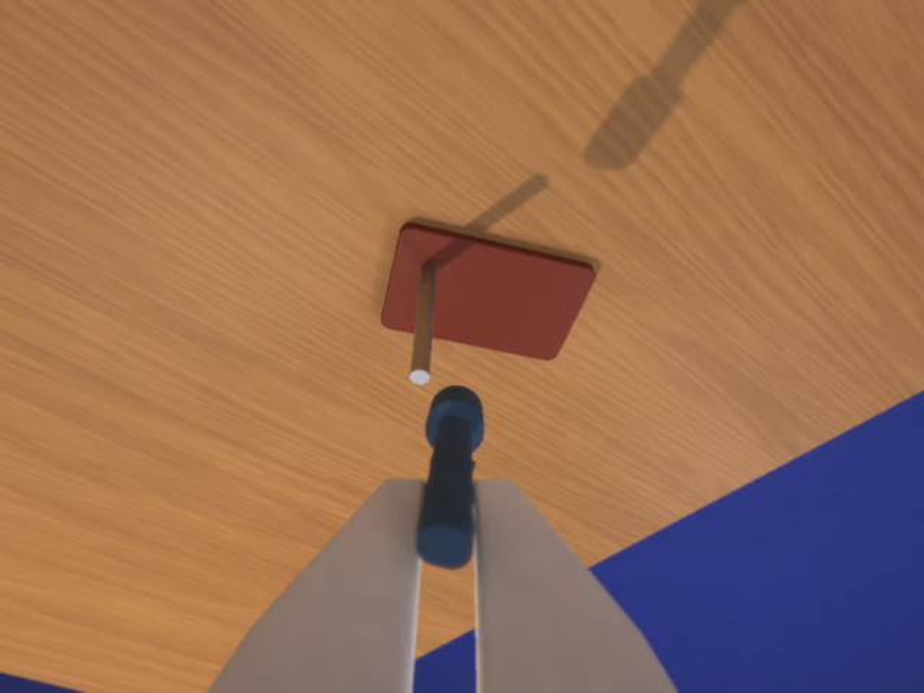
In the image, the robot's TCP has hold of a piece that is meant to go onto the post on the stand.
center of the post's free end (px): (419, 377)
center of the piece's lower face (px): (456, 410)
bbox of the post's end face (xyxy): [409, 370, 429, 384]
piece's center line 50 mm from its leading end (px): (451, 472)
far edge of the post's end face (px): (419, 384)
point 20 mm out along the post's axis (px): (415, 426)
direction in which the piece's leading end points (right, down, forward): [0.03, -0.14, 0.99]
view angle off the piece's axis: 14°
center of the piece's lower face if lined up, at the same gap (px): (416, 413)
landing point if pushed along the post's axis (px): (456, 375)
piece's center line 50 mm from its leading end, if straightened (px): (454, 578)
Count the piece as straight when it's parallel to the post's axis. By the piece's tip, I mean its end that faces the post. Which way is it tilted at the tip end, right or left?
right
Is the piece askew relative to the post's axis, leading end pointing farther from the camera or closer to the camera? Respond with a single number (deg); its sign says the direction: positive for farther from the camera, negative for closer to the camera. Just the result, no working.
32
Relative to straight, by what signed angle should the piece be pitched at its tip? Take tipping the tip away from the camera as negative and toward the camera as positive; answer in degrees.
+32°
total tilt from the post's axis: 33°
